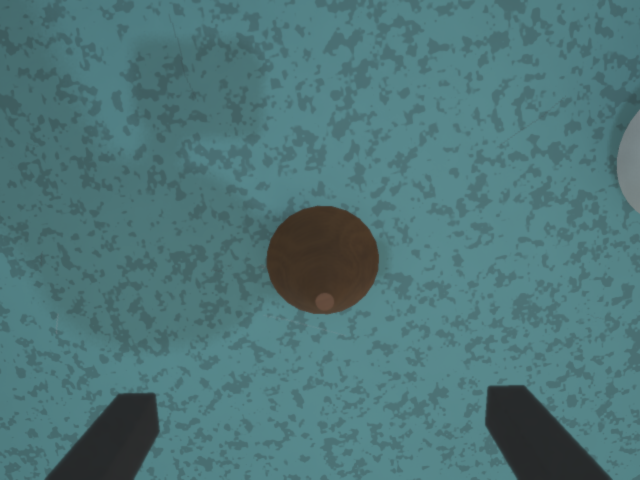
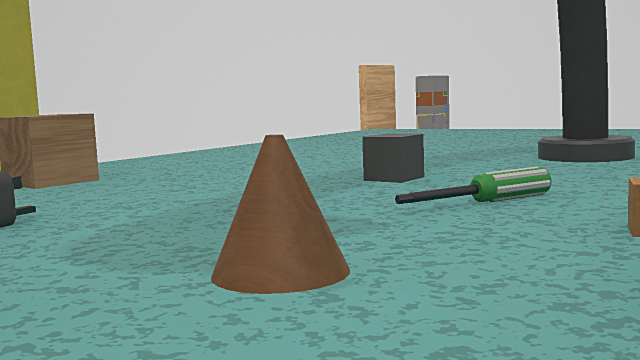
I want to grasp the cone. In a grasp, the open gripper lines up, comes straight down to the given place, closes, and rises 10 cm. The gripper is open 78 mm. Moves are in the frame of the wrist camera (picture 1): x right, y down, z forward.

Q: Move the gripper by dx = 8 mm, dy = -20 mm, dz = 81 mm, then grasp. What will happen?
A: It's held firmly, and lifts cleanly.
